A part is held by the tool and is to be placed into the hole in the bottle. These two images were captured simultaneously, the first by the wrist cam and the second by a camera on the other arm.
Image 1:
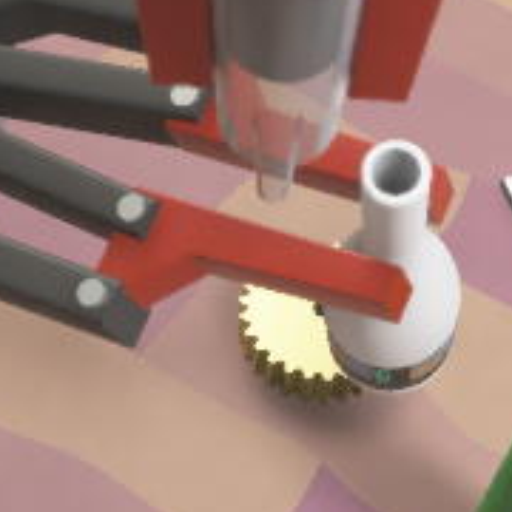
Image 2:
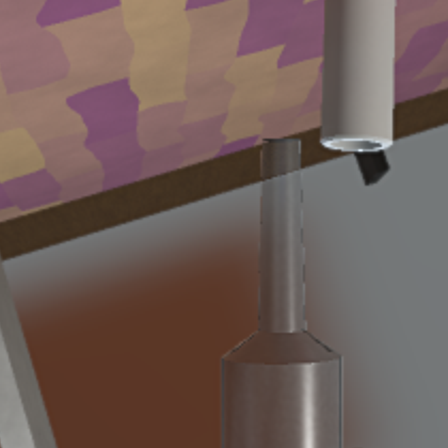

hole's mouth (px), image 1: (395, 171)
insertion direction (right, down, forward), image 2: [0.03, -0.99, 0.14]

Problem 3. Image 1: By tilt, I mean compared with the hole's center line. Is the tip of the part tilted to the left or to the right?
The tip is tilted to the left.

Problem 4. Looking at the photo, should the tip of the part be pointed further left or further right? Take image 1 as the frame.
It should be pointed further right.

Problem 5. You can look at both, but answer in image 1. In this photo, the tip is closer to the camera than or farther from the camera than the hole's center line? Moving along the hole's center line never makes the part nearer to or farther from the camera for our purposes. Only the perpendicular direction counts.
closer
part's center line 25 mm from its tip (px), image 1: (278, 111)

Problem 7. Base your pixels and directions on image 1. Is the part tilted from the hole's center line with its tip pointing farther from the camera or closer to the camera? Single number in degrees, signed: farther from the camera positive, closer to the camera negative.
+1
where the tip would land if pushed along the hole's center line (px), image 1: (274, 193)
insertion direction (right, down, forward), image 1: [0.08, 0.22, 0.97]
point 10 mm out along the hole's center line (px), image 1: (396, 143)
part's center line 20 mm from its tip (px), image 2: (281, 313)
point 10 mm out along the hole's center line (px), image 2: (354, 221)
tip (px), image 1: (273, 187)
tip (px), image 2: (281, 139)
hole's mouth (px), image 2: (356, 145)
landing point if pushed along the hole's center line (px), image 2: (281, 121)
